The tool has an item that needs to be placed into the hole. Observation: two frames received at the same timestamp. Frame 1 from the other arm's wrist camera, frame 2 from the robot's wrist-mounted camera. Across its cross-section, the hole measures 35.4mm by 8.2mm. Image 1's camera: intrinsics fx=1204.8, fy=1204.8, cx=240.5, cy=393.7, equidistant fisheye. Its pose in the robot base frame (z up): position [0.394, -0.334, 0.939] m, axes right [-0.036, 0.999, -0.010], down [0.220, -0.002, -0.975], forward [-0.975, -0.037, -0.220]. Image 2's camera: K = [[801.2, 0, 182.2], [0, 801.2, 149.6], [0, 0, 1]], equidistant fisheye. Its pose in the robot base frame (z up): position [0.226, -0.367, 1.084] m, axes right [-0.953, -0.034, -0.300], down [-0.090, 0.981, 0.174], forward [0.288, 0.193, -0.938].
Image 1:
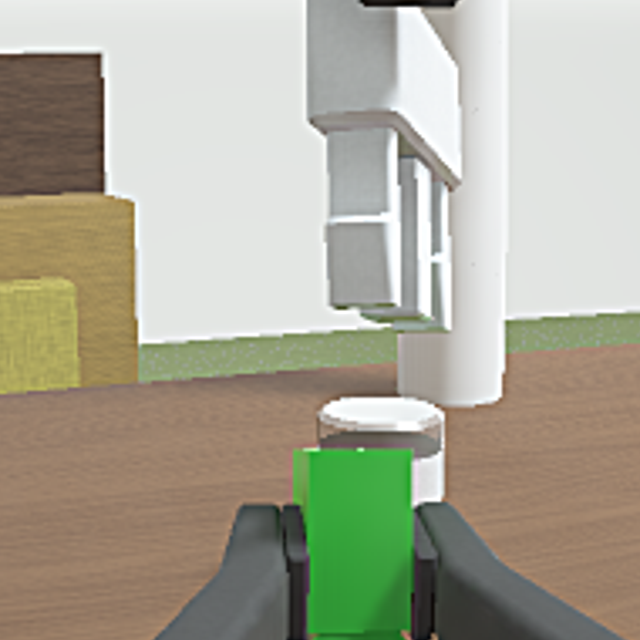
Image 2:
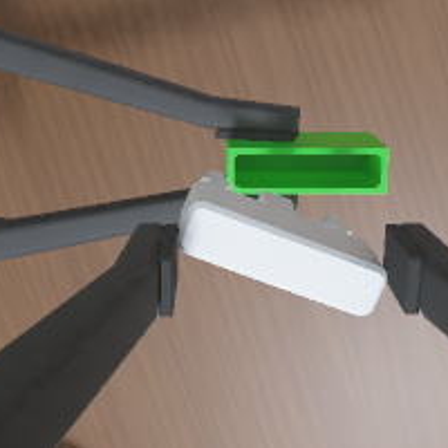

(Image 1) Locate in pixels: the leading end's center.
[395, 319]
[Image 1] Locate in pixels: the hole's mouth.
[345, 450]
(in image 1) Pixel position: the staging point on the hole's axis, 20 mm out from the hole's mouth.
[344, 288]
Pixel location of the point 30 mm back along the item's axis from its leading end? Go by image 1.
[390, 70]
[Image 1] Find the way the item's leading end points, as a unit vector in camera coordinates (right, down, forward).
[0.00, 1.00, -0.05]
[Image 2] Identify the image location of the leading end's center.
[270, 208]
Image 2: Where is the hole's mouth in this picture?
[308, 171]
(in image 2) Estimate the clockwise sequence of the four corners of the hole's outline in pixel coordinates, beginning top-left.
[234, 154], [382, 154], [380, 187], [234, 187]
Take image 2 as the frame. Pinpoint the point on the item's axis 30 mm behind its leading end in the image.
[281, 251]
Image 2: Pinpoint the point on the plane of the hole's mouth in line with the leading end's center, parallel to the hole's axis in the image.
[266, 191]
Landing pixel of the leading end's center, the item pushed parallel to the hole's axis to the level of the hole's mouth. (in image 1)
[396, 450]
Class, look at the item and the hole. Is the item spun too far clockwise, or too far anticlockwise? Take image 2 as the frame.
clockwise
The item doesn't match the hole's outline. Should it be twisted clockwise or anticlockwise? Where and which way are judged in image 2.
anticlockwise
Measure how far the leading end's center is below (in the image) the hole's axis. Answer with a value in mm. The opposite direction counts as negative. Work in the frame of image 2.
5.1
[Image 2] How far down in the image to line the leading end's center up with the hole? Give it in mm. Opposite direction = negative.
-5.1
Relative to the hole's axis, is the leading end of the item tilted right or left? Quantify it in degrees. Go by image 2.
0 degrees
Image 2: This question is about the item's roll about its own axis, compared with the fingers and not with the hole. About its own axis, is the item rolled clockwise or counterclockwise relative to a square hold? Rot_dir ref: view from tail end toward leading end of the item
Clockwise
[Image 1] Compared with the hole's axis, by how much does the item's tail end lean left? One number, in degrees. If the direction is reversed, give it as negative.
0
